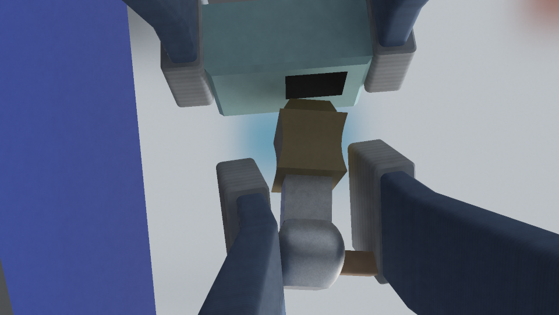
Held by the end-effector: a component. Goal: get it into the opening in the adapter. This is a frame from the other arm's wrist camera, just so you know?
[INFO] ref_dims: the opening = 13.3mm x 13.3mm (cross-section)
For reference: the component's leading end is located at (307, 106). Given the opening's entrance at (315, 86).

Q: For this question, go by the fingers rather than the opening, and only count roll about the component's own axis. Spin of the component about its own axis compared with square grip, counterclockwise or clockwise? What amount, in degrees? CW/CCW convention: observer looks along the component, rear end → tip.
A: Counterclockwise, 4 degrees

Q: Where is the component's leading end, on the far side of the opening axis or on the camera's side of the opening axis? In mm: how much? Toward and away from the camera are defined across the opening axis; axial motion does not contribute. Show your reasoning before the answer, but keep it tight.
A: Tip at (307, 106), opening at (315, 86)
Gap along the axis ≈ 2.9 mm
Pushed straight in, it lands at (306, 94)
Its miss has a component of 7.7 px away from the camera
Scale that way ≈ 1.68 px/mm
Offset = 7.7 / 1.68 = 4.6 mm
So: Far side, 4.6 mm

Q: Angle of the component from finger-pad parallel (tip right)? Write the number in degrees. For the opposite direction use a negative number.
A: 13

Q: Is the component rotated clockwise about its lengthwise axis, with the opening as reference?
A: Yes

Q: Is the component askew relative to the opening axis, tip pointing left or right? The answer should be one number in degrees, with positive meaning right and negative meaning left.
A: 7

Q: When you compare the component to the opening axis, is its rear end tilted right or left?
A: Left
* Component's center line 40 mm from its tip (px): (302, 285)
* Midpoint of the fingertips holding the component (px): (305, 204)
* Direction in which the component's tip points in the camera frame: [0.04, -0.96, 0.26]
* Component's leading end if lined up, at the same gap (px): (316, 98)
